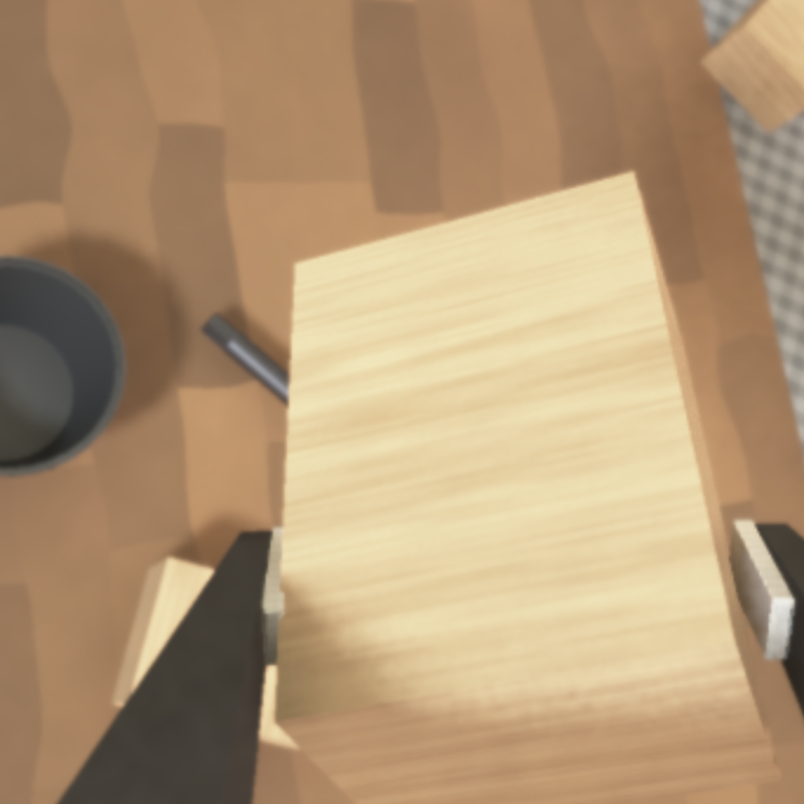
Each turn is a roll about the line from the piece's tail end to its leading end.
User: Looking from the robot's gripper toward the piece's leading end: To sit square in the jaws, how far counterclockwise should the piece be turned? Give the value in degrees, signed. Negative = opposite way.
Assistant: -19.6
